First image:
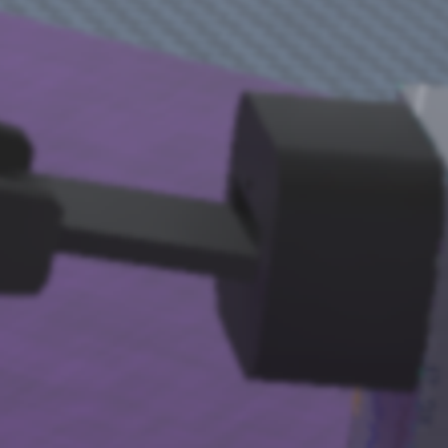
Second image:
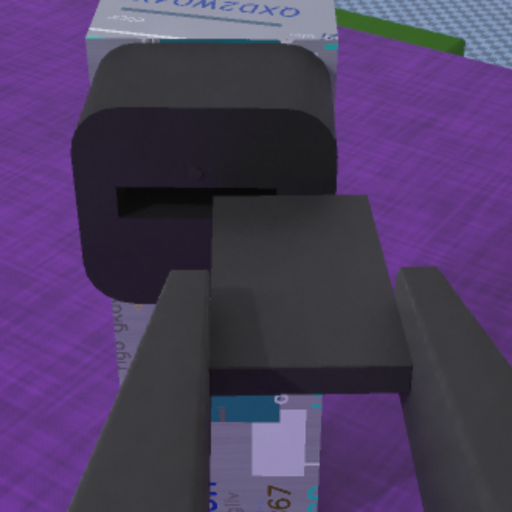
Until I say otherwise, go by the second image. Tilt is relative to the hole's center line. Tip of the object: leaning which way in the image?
Left

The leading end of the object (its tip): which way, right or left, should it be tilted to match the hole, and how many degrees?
Right, 2°

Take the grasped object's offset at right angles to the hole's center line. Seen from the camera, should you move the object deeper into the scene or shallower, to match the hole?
Deeper

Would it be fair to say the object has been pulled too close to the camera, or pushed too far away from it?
pulled

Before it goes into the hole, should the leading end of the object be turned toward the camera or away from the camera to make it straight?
toward

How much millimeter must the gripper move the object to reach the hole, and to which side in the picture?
15.1 mm to the left
